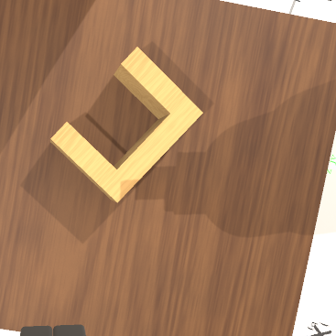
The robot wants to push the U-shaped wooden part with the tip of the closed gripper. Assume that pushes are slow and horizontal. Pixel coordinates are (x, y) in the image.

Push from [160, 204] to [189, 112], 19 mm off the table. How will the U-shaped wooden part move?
It slides, and turns counterclockwise by about 15° (seen from above).
